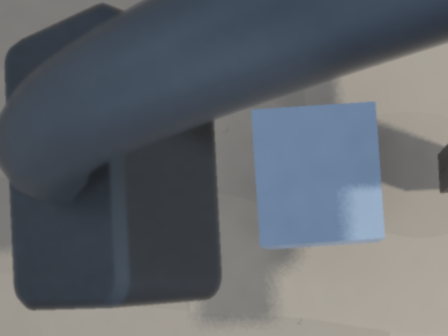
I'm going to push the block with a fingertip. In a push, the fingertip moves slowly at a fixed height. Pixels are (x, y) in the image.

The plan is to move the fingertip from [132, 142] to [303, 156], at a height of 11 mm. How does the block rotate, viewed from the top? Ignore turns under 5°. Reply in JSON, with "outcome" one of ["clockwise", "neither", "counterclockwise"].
{"outcome": "clockwise"}
